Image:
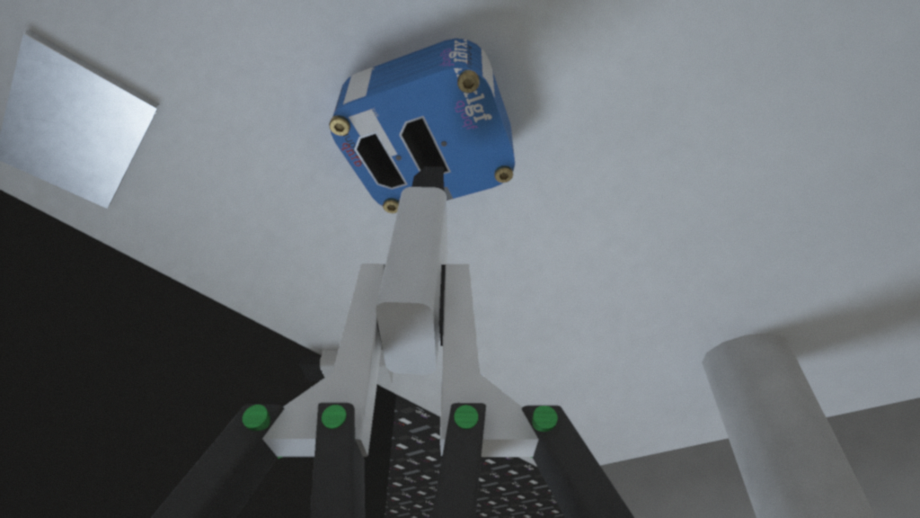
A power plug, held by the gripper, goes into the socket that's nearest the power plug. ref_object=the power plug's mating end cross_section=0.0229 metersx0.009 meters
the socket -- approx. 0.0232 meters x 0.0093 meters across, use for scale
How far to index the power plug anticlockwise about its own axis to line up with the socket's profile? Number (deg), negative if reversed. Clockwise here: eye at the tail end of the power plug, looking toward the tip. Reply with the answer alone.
+20

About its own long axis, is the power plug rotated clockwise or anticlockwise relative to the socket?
Clockwise

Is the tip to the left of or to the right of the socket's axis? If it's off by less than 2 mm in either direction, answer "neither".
Right

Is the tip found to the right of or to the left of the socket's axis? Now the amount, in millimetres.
Right, 3.2 mm

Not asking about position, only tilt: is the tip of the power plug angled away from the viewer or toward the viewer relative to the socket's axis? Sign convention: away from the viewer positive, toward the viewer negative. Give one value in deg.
+5

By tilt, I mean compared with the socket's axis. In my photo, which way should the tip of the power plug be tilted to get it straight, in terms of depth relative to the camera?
Toward the camera

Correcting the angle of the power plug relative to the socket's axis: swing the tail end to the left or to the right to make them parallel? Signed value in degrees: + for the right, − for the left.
+3

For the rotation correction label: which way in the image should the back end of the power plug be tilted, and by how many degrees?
Right, 3°
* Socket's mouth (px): (423, 149)
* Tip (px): (430, 197)
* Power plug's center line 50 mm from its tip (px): (410, 325)
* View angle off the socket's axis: 37 degrees

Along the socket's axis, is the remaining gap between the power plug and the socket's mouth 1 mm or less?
No
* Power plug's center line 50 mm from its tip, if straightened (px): (421, 338)
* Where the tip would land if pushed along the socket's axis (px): (433, 149)
